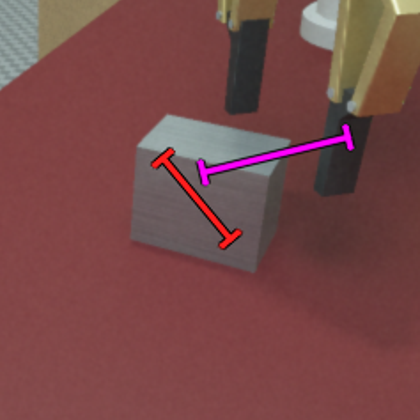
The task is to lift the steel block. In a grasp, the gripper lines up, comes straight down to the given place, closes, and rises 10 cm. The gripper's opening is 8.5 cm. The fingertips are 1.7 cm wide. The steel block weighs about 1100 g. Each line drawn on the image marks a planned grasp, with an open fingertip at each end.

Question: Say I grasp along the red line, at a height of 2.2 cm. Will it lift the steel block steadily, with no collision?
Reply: No.
